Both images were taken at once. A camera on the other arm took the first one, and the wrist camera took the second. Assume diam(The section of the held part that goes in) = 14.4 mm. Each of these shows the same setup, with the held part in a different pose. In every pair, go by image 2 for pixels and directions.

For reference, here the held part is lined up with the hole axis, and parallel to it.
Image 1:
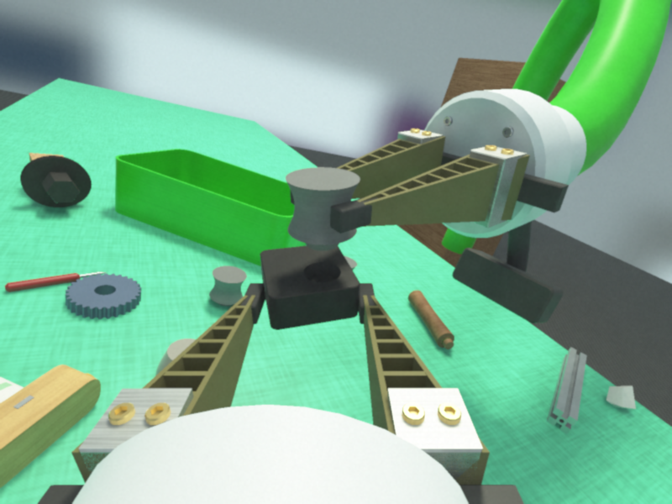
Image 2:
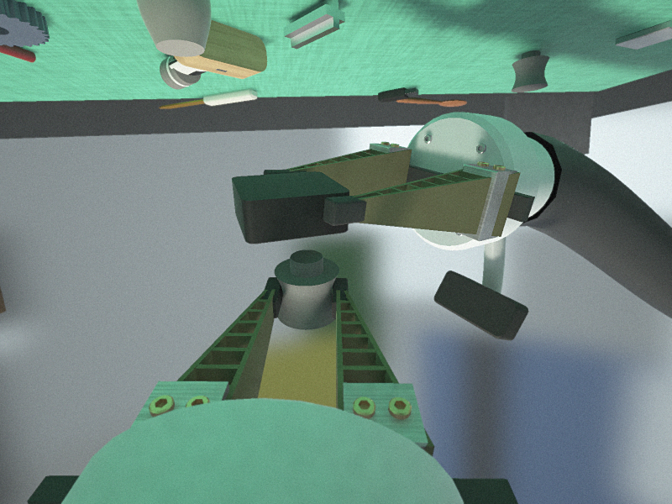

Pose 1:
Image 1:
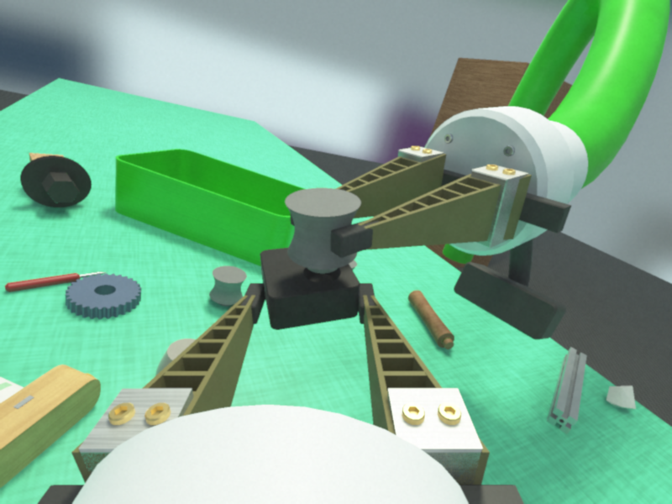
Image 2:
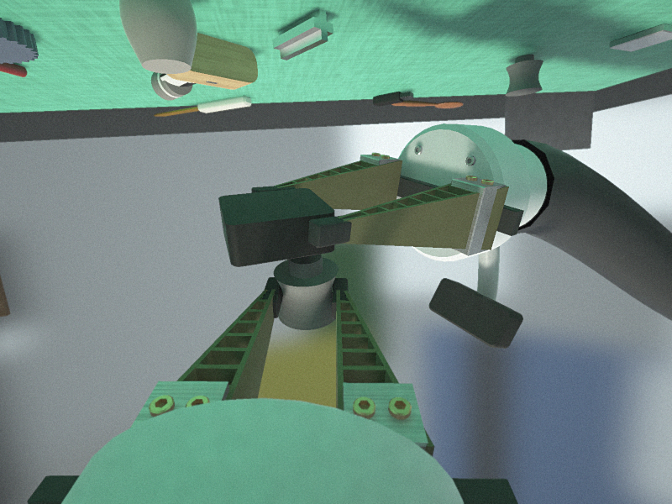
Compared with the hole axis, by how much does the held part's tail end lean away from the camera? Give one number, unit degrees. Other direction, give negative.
0.3
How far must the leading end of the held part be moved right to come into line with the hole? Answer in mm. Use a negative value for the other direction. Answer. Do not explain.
-4.8
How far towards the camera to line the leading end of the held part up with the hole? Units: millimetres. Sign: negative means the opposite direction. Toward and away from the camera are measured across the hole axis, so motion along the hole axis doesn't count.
2.4
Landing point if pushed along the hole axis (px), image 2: (304, 241)
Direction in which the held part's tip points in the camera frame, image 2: [-0.02, -0.90, -0.43]

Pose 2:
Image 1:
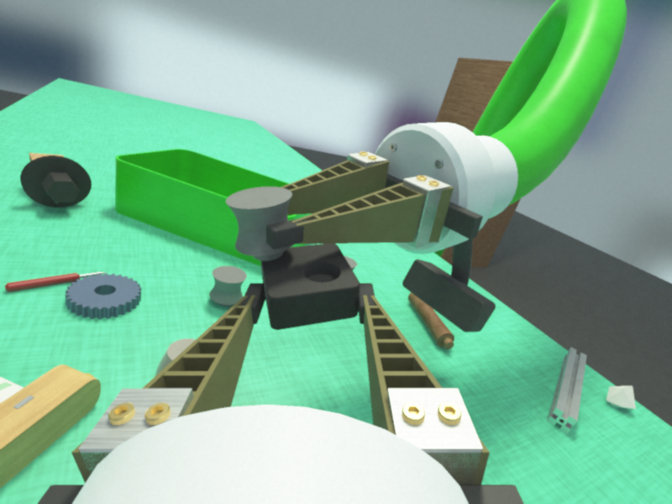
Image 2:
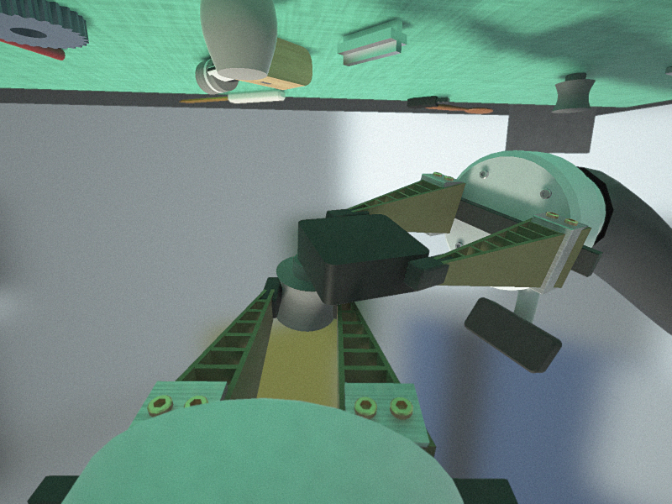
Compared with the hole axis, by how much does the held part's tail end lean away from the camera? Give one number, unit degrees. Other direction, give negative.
2.6
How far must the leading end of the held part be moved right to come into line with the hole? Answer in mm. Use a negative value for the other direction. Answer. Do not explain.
26.7
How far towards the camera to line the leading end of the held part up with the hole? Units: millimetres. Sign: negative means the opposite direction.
10.9
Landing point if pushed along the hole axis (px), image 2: (310, 257)
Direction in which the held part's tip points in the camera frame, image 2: [0.12, -0.86, -0.50]

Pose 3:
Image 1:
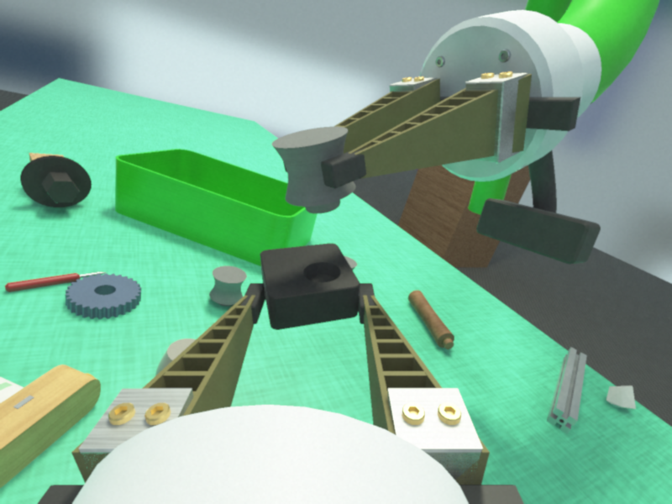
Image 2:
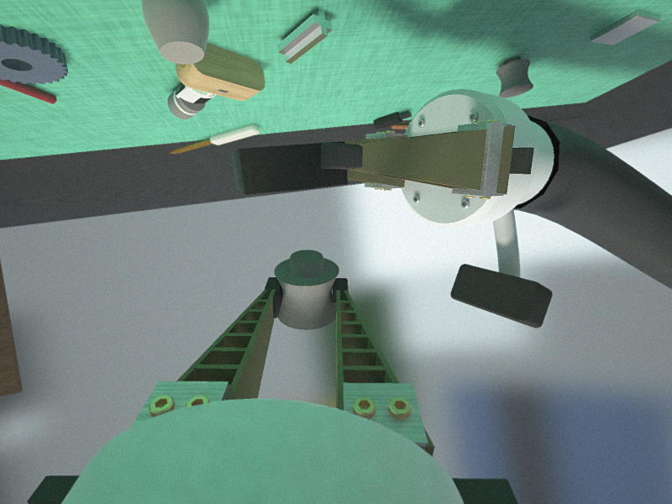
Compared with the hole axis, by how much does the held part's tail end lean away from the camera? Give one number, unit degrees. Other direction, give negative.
9.8
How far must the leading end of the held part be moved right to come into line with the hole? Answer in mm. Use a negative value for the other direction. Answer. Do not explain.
2.6
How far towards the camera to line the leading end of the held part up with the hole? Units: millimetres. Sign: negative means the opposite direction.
-1.7
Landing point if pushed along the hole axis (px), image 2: (299, 187)
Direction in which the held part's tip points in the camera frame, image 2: [0.01, -0.91, -0.42]
